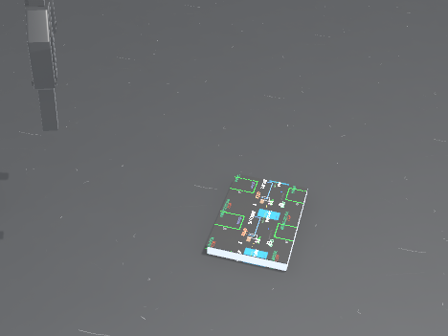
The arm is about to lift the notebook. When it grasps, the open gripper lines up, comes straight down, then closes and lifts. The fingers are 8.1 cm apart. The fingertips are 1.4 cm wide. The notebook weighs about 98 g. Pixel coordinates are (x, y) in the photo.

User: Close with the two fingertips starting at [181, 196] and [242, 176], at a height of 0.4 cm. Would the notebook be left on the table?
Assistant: Yes
